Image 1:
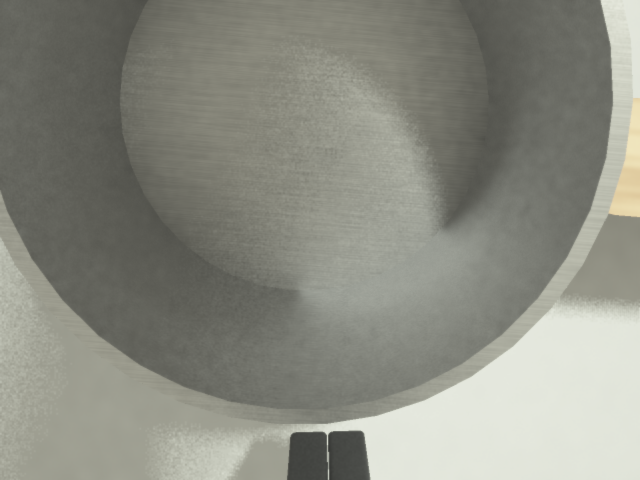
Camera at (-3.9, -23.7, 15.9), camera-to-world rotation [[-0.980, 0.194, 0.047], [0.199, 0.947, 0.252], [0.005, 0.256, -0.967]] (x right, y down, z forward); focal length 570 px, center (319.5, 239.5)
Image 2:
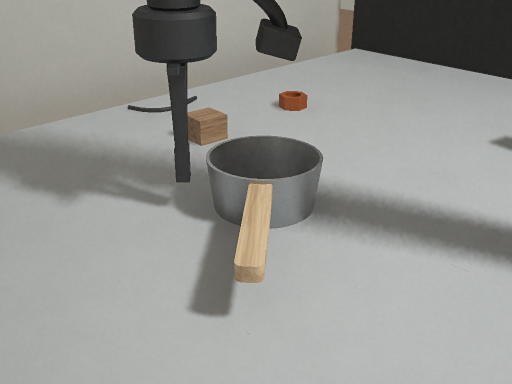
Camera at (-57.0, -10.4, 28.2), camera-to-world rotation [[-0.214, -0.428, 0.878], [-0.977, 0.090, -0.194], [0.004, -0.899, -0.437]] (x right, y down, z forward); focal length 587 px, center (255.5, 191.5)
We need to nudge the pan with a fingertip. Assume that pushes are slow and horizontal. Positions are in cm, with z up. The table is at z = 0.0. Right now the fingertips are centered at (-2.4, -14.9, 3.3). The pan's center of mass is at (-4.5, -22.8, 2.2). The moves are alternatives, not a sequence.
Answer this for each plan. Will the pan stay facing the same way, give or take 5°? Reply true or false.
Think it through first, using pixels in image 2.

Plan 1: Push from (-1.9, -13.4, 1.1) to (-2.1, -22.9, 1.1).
Center of mass: (263, 190)
Path: (169, 197) to (259, 190)
Looking along the push, its line passes 2.4 cm left of the center of mass.
Pushing on the left turns it clockwise.
Answer: false

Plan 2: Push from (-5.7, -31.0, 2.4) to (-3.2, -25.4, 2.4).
Center of mass: (263, 190)
Path: (344, 186) to (285, 180)
Looking along the push, its line passes 2.3 cm right of the center of mass.
Pushing on the right turns it counterclockwise.
Answer: false

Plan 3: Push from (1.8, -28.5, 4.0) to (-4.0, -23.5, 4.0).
Center of mass: (263, 190)
Path: (301, 147) to (269, 171)
Looking along the push, its line passes 0.2 cm left of the center of mass.
That leaves almost no lever to turn it.
Answer: true
